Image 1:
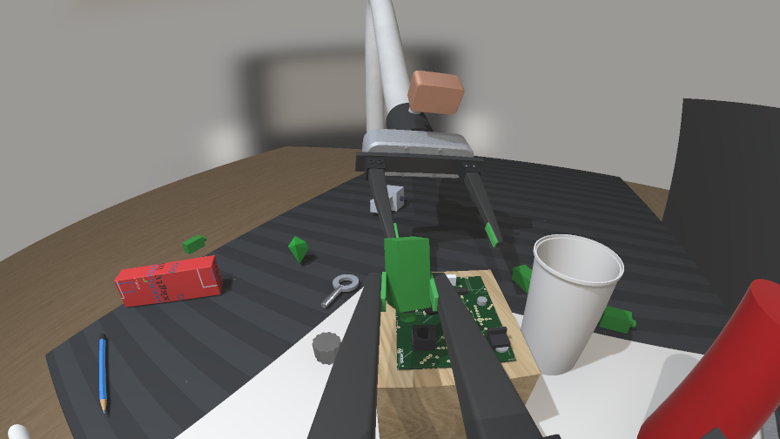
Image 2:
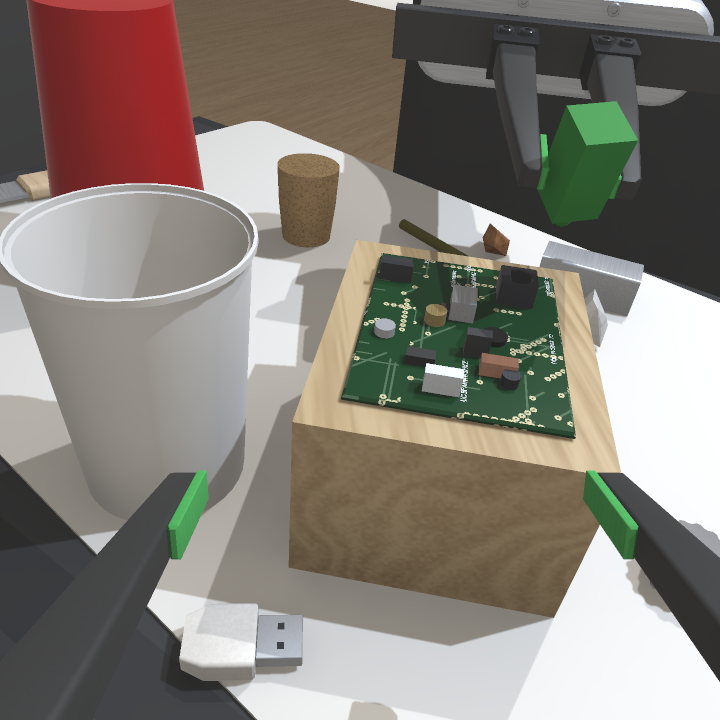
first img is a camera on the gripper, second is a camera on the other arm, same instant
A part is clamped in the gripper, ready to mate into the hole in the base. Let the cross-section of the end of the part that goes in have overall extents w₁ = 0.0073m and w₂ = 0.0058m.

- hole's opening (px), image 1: [424, 332]
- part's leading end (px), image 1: [408, 319]
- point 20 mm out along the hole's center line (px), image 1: [426, 300]
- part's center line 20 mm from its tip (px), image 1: [407, 274]
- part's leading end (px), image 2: [559, 217]
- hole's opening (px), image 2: [519, 276]
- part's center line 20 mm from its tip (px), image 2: [581, 167]
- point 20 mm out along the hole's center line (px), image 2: [535, 217]
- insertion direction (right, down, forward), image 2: [-0.08, 0.78, 0.62]
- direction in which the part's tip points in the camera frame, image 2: [-0.04, 0.50, 0.86]
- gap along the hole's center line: 16.9 mm
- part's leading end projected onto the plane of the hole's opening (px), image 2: [545, 266]
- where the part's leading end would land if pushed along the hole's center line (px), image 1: [407, 346]

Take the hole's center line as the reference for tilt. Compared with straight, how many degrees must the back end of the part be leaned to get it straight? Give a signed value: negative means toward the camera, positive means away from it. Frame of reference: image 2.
+21°

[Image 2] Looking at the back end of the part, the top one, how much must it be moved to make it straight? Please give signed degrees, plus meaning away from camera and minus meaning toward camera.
+21°

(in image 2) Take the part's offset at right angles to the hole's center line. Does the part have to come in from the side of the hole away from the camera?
Yes

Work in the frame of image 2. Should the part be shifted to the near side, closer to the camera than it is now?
Yes

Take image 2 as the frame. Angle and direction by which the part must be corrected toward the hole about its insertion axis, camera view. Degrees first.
21° clockwise

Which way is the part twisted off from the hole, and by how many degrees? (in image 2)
Counterclockwise, 21°

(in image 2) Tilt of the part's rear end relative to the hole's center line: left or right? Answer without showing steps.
right

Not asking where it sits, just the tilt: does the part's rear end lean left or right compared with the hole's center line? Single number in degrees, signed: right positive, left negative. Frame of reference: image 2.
+5

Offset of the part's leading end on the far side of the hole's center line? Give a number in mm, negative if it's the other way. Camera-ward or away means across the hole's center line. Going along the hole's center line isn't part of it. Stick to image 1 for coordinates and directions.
-9.9

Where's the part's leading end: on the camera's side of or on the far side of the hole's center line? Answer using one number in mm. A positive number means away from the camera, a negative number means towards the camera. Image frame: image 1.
-9.9
